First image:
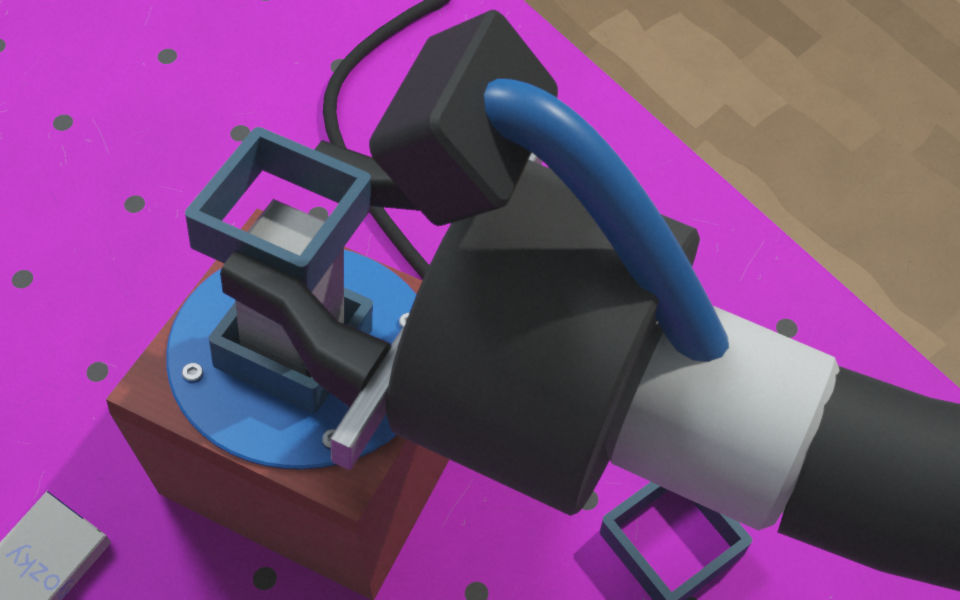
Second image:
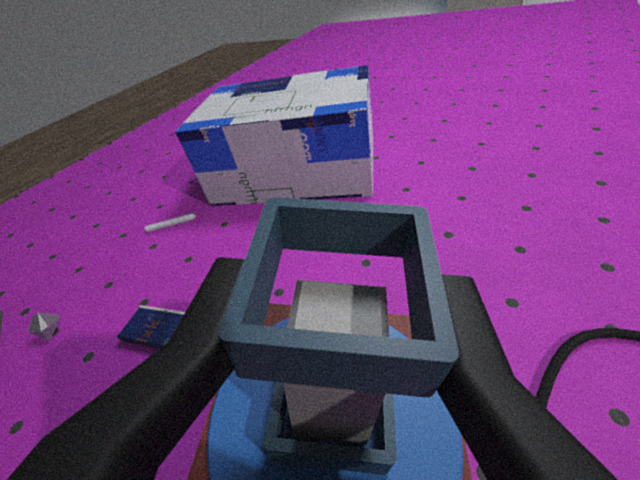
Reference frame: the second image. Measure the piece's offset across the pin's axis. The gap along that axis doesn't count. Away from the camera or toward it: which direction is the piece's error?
Away from the camera.
